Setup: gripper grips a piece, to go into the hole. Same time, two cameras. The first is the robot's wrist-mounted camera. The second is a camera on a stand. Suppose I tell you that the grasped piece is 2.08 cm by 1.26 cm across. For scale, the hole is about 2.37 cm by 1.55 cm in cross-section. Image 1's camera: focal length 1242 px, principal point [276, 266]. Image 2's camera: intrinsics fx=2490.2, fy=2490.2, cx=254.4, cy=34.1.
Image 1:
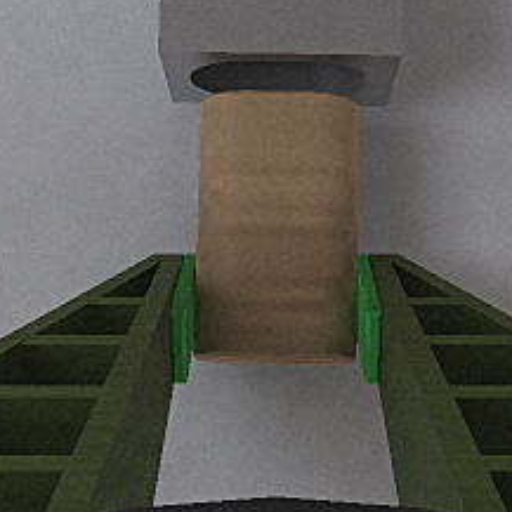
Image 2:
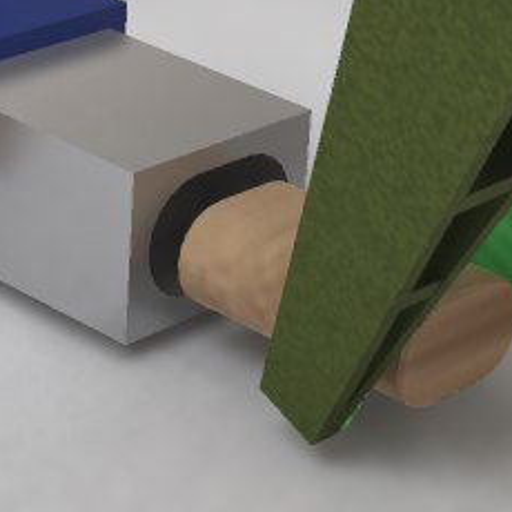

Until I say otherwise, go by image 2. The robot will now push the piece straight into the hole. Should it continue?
Yes. It's lined up and straight, so slide it straight in.
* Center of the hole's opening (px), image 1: [279, 80]
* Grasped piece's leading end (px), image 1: [279, 103]
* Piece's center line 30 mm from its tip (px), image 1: [275, 331]
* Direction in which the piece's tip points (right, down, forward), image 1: [0.02, -0.99, 0.16]
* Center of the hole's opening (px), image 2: [220, 224]
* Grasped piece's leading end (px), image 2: [238, 239]
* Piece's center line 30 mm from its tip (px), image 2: [435, 330]
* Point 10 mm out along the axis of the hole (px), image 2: [282, 253]
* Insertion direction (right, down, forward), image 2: [-0.73, -0.28, 0.63]
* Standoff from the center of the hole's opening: 2.9 mm
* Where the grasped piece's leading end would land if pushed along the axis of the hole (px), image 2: [220, 231]
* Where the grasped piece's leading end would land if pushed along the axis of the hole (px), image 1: [280, 82]
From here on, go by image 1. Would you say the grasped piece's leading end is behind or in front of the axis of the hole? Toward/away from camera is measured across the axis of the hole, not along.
Behind
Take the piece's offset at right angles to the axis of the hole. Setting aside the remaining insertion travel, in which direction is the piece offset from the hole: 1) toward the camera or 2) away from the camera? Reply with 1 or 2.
2
